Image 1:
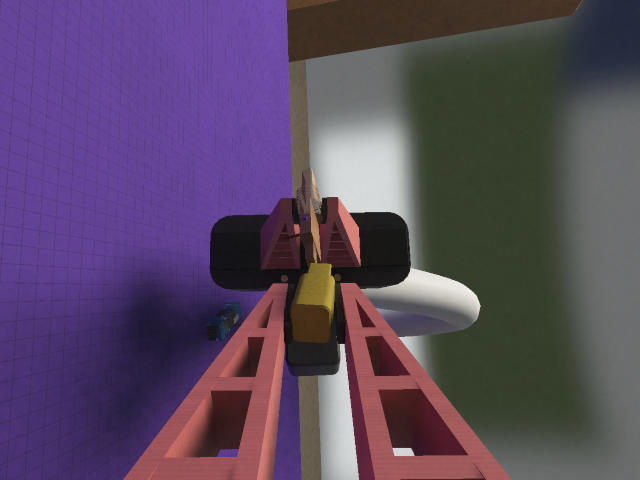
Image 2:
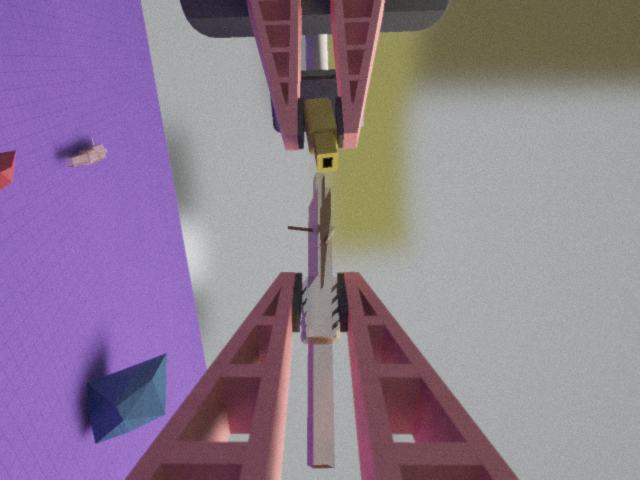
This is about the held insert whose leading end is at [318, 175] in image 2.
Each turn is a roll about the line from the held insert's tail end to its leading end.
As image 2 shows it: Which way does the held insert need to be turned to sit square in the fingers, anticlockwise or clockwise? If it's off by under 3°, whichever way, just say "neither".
anticlockwise
